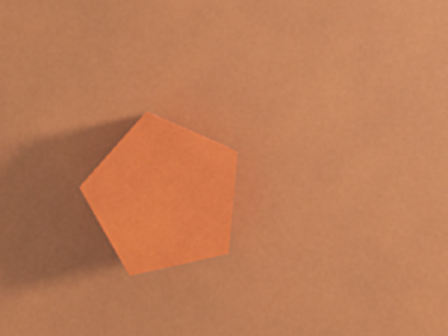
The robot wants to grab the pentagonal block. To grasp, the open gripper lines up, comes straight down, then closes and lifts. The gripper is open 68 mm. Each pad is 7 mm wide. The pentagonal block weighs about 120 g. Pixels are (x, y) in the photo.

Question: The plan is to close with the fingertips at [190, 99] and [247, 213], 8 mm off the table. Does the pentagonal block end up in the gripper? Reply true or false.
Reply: false
